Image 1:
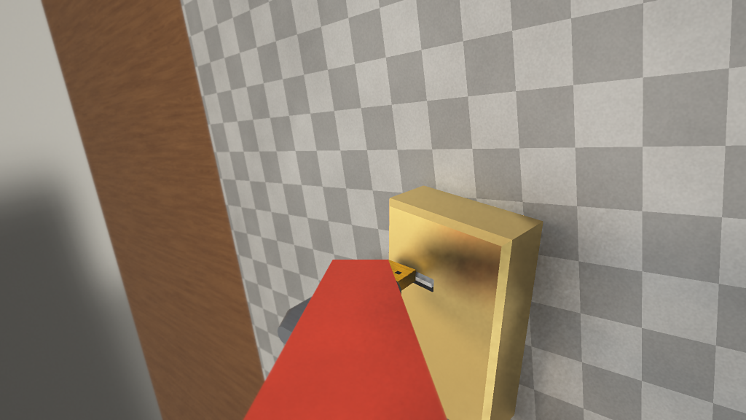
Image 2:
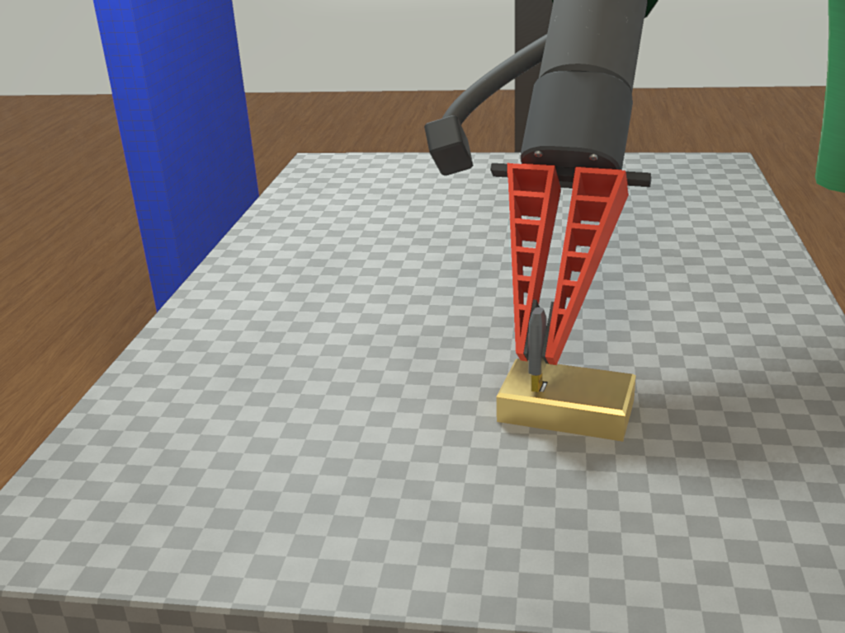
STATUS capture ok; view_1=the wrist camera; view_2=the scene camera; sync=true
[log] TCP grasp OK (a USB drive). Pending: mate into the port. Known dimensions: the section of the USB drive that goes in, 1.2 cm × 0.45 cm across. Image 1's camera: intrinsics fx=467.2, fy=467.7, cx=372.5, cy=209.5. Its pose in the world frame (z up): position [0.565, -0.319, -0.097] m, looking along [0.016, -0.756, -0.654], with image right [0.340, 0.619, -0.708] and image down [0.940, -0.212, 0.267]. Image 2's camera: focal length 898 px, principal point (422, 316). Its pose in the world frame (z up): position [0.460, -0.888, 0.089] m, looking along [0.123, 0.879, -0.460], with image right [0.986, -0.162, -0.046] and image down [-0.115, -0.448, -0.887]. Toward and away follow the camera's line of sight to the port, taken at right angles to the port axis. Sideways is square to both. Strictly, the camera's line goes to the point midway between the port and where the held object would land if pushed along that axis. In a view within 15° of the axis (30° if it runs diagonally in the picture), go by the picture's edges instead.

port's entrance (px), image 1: (419, 279)
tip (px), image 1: (401, 269)
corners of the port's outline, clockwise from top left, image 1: (405, 266), (434, 279), (433, 292), (405, 278)
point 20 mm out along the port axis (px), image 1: (377, 302)
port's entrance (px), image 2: (542, 386)
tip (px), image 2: (536, 388)
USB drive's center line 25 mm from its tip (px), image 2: (537, 350)
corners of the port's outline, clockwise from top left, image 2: (540, 380), (548, 381), (543, 391), (535, 390)
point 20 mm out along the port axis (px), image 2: (542, 358)
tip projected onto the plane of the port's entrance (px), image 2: (536, 390)
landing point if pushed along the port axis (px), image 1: (405, 267)

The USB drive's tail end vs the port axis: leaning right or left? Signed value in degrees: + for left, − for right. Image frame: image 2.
0

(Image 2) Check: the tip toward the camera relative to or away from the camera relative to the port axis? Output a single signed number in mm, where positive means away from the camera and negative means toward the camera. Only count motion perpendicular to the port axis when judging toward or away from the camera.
-5.7

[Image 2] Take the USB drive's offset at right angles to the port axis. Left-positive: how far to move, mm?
-3.3 mm

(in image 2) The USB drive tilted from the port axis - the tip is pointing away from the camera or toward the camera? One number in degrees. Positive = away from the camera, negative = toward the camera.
-7

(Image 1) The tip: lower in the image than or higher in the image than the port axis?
higher

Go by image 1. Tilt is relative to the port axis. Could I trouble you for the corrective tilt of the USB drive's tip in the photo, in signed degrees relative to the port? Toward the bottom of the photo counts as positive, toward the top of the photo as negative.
+3°

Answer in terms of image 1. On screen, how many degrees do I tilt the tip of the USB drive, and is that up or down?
3°, down
